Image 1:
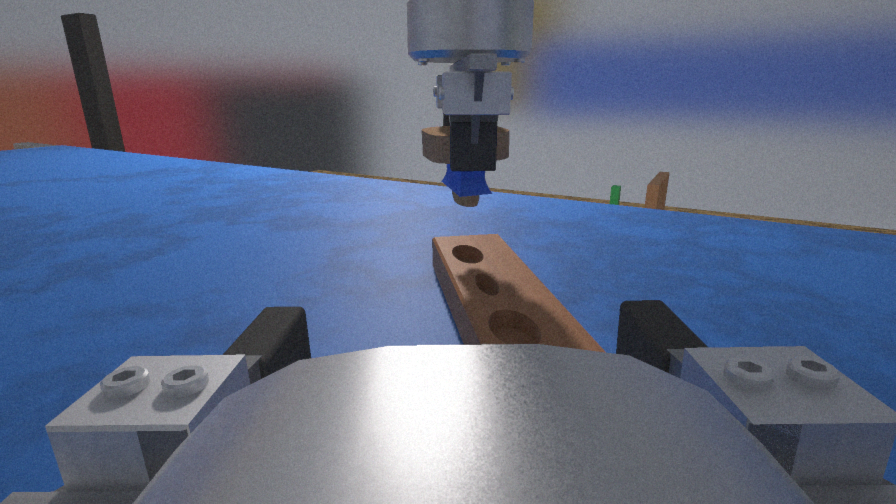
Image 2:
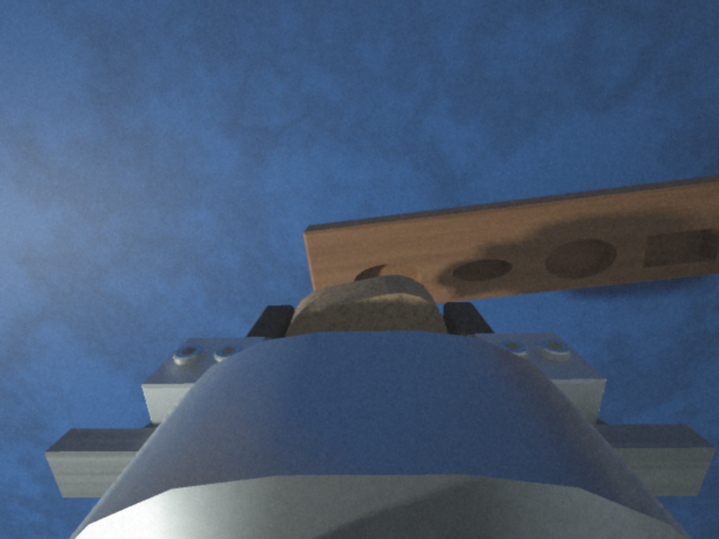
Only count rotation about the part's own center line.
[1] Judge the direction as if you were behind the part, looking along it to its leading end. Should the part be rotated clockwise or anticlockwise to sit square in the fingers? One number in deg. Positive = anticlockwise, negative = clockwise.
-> -11
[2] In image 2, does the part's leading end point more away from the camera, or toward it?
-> away
